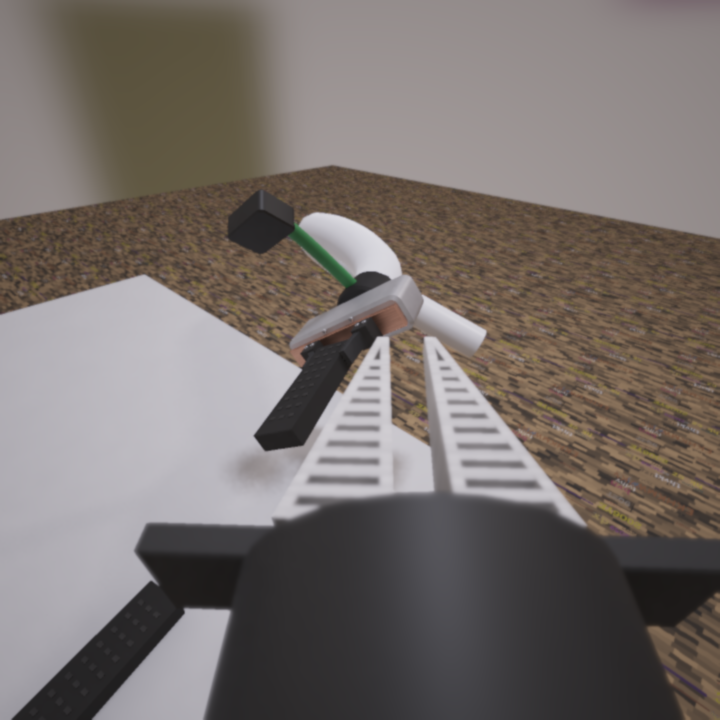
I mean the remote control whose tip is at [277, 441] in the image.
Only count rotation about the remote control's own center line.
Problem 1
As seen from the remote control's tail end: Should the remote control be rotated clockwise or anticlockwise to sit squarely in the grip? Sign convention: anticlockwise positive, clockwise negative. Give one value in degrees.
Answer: -6
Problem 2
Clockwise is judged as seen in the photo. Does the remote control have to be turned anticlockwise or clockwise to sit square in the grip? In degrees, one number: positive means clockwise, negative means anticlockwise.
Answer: -6
